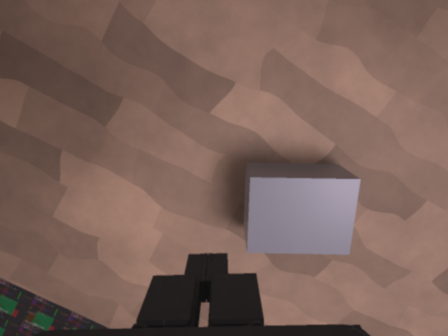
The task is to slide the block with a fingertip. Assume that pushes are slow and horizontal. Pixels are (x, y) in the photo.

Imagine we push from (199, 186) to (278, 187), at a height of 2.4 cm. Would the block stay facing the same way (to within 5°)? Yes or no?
No
